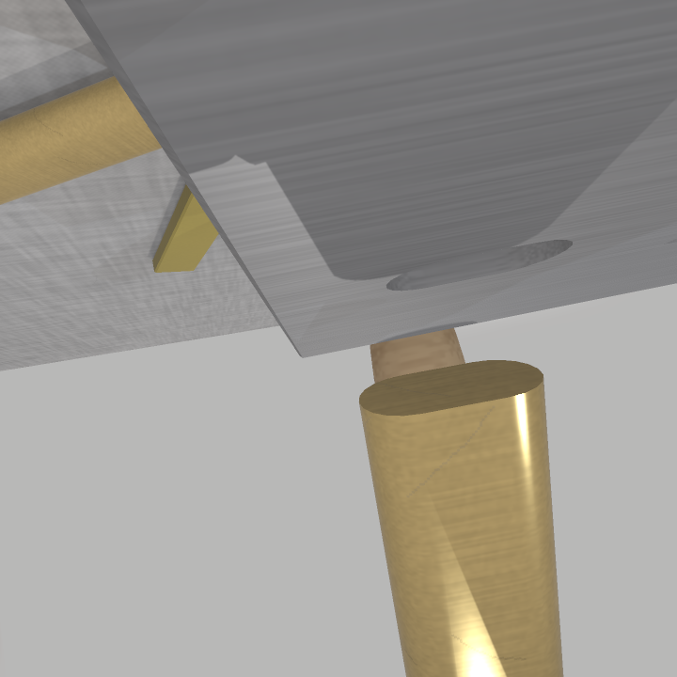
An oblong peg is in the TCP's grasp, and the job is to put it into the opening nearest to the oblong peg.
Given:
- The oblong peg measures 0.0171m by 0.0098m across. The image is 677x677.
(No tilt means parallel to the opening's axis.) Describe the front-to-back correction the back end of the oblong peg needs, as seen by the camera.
Leaning toward the camera
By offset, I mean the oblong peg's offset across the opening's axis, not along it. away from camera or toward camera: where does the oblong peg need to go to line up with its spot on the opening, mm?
away from camera, 1.6 mm
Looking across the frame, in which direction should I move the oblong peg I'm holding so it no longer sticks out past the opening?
To the right.
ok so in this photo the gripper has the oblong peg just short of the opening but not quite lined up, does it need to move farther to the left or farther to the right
farther to the right
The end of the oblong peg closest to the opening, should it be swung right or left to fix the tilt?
It should be swung left.
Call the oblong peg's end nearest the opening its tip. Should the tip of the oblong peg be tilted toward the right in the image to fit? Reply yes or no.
no
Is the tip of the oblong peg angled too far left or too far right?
Too far right
